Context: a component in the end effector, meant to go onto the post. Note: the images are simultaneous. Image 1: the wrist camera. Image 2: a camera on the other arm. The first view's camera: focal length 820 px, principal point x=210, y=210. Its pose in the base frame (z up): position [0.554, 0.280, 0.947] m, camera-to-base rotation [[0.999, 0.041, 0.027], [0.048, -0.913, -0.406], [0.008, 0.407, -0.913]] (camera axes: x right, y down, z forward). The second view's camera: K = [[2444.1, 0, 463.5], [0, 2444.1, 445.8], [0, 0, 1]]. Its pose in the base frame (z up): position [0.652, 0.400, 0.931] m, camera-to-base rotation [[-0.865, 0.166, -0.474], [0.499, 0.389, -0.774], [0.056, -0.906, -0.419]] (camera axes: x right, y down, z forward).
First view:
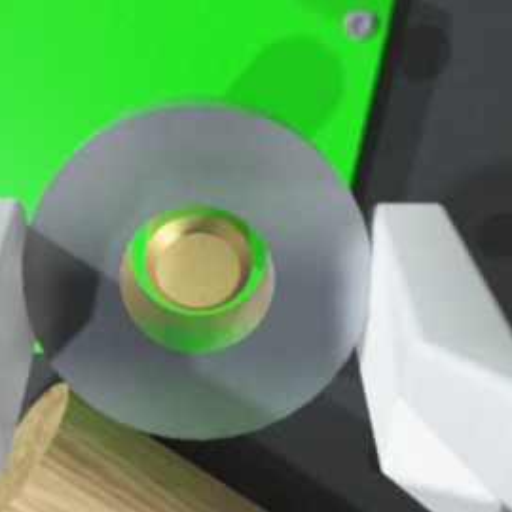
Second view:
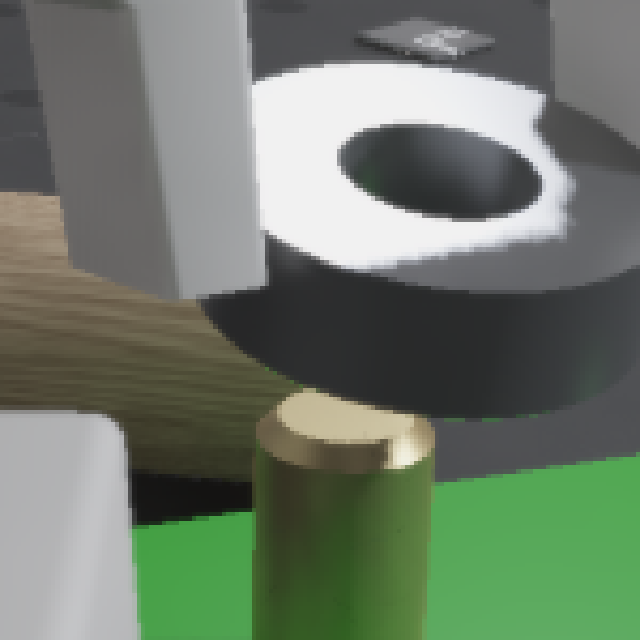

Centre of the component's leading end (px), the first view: x=198, y=250
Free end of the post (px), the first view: x=198, y=271
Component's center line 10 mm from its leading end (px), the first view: x=197, y=275
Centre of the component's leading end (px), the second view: x=419, y=293
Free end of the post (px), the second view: x=346, y=413
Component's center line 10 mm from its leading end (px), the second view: x=437, y=189
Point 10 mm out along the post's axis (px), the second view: x=350, y=311
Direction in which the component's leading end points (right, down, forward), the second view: [-0.16, 0.82, 0.54]
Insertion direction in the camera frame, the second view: [-0.06, 0.91, 0.42]
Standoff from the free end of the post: 16 mm
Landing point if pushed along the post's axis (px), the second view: x=410, y=462
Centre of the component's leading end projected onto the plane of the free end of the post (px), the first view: x=198, y=200
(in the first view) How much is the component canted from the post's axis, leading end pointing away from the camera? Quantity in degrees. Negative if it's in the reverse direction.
+10
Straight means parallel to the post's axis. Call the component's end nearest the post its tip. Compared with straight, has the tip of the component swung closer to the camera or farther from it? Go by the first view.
farther
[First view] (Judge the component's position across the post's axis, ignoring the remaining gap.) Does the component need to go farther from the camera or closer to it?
Farther from the camera, by 11 mm.
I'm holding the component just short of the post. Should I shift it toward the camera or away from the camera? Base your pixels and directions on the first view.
I should shift it away from the camera.
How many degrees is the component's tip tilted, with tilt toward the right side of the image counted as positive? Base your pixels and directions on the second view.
-6°
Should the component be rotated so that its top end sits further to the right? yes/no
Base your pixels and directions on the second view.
no
